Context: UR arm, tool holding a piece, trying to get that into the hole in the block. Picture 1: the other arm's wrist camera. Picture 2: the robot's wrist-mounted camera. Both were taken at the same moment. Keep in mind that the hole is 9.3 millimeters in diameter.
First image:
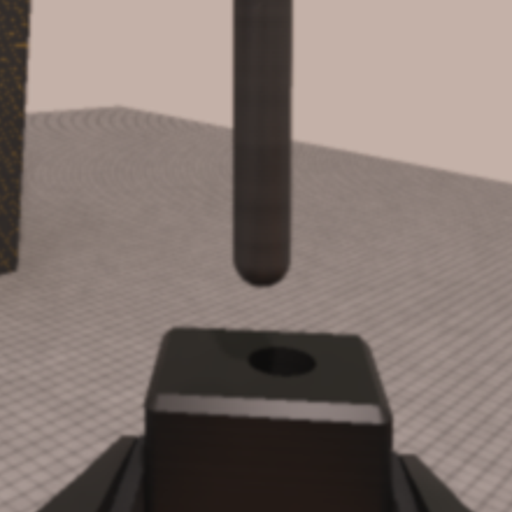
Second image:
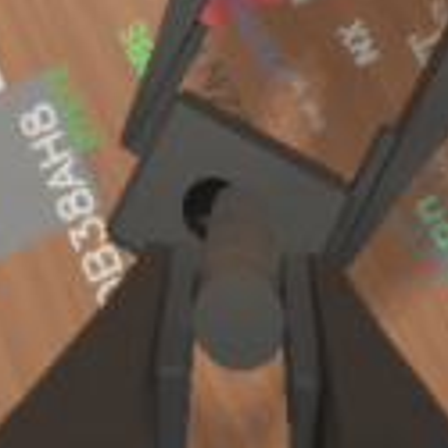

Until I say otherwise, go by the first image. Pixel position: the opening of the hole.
[281, 361]

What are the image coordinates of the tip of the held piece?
[261, 285]

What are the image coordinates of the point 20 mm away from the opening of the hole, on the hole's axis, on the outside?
[282, 217]

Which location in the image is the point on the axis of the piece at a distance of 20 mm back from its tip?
[262, 136]

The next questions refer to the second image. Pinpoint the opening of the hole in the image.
[213, 209]

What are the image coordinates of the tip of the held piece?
[239, 210]

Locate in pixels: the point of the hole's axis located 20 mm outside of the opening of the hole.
[210, 228]

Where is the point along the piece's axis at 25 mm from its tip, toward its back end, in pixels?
[239, 236]

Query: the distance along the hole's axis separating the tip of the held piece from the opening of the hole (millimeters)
11

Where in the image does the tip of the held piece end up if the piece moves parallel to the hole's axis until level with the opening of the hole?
[239, 201]

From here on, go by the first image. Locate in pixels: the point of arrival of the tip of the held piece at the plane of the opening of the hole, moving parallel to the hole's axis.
[261, 369]

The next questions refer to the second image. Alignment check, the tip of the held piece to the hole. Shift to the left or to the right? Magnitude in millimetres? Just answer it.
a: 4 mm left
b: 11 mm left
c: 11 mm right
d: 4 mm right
a

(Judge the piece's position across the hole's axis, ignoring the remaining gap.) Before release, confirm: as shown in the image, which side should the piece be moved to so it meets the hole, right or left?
Left

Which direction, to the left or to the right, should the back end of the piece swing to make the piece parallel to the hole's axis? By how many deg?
0.0 degrees

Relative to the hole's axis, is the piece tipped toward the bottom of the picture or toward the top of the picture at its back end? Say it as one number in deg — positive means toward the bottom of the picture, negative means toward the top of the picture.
0.0

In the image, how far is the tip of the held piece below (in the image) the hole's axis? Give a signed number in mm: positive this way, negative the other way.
-1

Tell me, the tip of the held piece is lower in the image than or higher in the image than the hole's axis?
Higher

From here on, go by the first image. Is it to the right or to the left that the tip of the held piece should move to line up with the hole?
Right

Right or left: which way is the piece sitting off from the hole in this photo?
left
